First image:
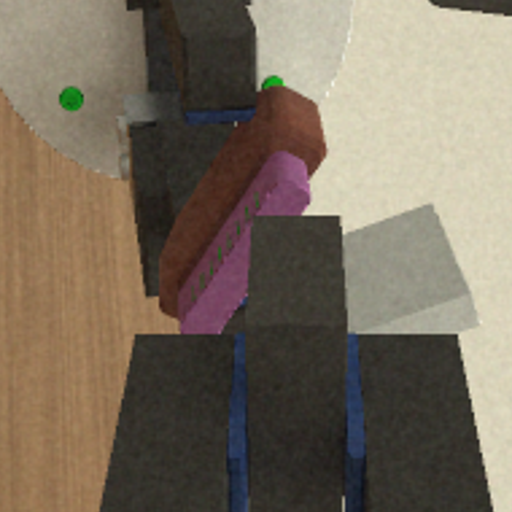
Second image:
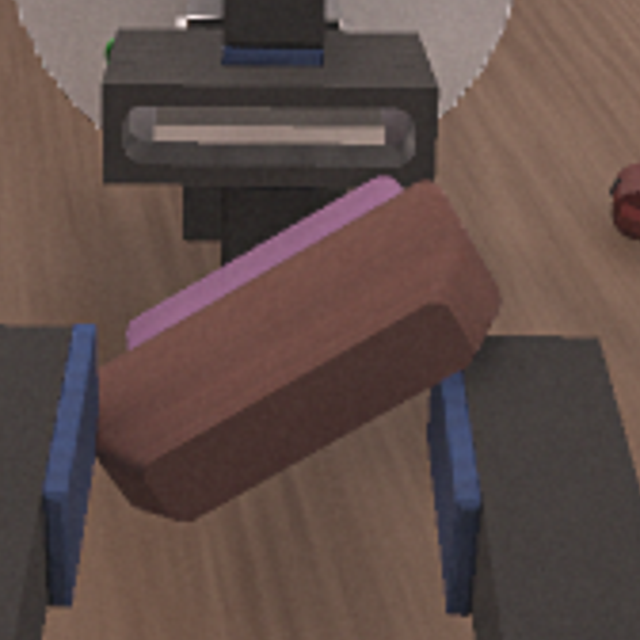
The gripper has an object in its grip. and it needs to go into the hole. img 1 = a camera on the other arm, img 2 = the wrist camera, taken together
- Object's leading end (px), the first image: x=243, y=265
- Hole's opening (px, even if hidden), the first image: x=296, y=339
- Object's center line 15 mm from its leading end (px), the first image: x=238, y=205
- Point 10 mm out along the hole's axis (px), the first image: x=296, y=298
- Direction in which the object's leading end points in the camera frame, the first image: [0.08, 0.58, -0.81]
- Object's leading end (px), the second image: x=268, y=272
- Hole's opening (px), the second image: x=269, y=136
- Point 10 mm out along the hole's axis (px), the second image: x=270, y=166
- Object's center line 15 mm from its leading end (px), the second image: x=289, y=349
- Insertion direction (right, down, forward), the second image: [0.00, -0.36, 0.93]
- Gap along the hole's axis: 19 mm
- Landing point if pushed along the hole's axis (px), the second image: x=266, y=206
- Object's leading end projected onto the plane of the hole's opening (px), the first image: x=237, y=341
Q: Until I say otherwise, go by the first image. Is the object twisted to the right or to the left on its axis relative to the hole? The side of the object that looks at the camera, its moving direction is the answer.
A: Right
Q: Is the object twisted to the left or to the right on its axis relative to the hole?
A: Right
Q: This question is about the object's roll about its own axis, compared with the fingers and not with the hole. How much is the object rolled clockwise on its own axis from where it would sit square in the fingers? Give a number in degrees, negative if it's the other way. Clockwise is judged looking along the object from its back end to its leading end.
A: -31
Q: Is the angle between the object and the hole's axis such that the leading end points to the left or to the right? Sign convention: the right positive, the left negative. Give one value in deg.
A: 5
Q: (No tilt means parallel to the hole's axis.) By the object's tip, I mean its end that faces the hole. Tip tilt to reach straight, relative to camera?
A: 6° toward the camera.
